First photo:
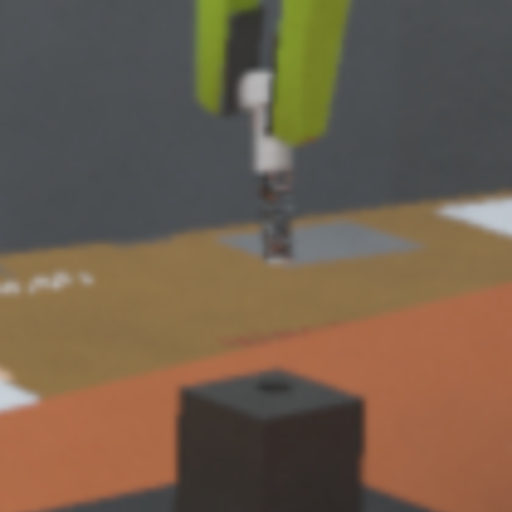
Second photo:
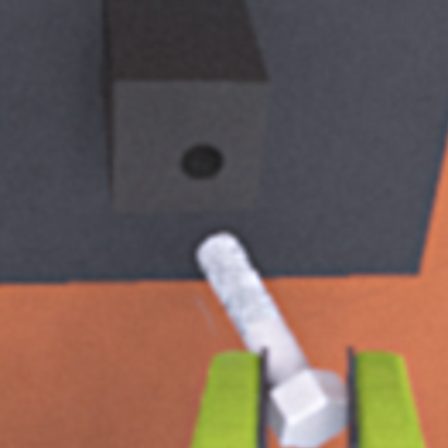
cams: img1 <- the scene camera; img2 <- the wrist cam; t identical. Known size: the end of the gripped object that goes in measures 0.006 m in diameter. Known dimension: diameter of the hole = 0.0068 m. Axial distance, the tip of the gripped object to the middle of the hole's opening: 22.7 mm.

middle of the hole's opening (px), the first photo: [274, 387]
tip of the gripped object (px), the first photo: [279, 262]
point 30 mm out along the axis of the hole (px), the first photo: [280, 221]
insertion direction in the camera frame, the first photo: [-0.01, 0.98, 0.19]
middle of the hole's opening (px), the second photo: [202, 162]
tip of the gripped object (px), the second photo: [217, 250]
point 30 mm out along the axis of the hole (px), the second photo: [226, 285]
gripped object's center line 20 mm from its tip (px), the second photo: [276, 353]
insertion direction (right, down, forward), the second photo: [-0.17, -0.64, 0.75]
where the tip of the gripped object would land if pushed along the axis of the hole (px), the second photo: [199, 160]
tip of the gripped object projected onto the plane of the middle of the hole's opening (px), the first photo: [274, 388]

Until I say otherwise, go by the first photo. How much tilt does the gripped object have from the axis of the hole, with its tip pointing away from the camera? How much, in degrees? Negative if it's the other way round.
-18

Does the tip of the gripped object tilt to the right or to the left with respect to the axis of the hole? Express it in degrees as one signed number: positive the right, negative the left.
5

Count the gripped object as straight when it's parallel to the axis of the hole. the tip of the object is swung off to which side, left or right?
right

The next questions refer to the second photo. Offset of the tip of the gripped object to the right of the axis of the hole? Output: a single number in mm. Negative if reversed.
-0.3
